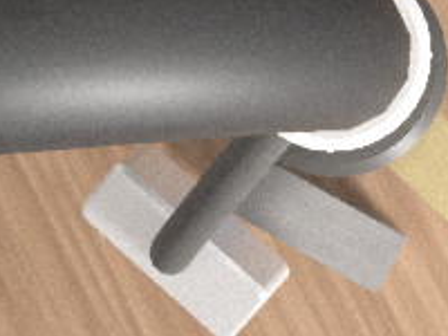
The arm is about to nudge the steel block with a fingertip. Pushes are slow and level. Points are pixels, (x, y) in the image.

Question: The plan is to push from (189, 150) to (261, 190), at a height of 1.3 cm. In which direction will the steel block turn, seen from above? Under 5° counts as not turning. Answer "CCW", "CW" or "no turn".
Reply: no turn
